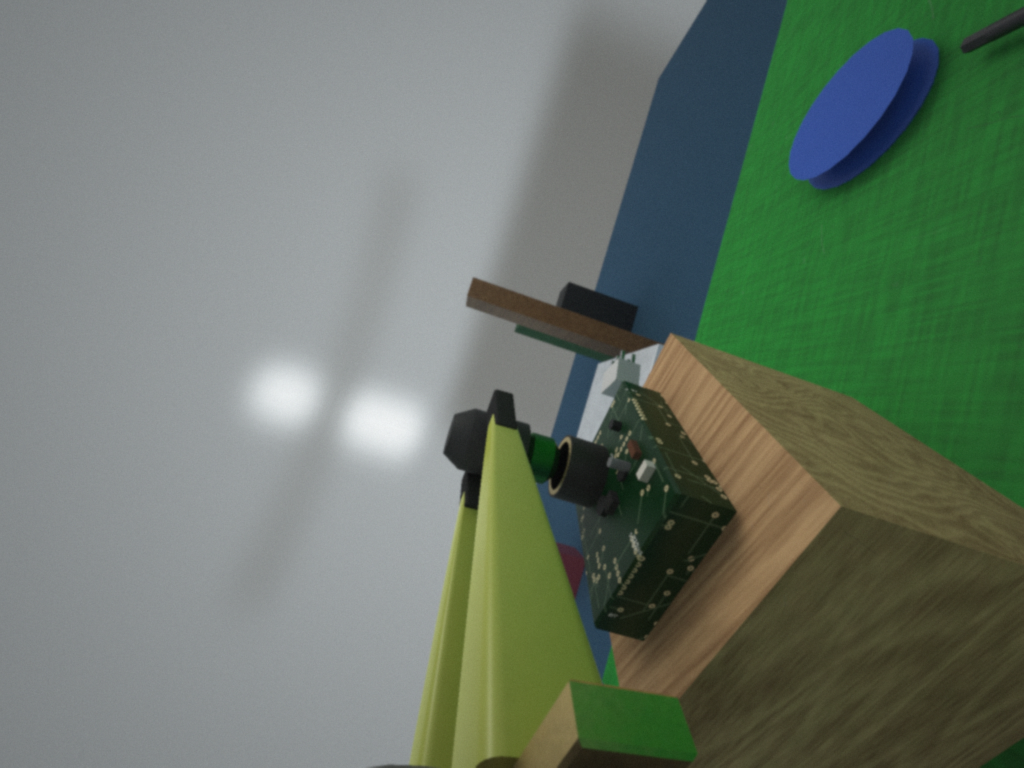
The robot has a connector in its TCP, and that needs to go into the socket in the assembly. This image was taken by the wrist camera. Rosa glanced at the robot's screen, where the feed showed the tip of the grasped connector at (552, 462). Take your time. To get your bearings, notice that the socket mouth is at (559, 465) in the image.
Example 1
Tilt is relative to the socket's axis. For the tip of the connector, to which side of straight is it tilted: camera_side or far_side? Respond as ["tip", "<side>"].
["tip", "far_side"]

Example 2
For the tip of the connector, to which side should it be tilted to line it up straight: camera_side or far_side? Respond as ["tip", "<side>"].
["tip", "camera_side"]

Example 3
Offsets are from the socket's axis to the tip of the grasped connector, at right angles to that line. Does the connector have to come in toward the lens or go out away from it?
in

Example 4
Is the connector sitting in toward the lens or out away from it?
out

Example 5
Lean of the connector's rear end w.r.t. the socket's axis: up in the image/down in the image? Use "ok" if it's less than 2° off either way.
ok

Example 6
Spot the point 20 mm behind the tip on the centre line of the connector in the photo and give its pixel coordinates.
(505, 449)

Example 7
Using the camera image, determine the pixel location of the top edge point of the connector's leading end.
(557, 446)

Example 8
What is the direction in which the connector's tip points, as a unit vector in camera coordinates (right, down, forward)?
[0.94, 0.29, 0.16]

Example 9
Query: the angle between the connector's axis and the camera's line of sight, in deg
73

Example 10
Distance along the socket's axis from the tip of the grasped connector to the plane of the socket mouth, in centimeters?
0.19 cm

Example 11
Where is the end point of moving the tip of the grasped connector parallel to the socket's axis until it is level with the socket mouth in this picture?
(557, 464)
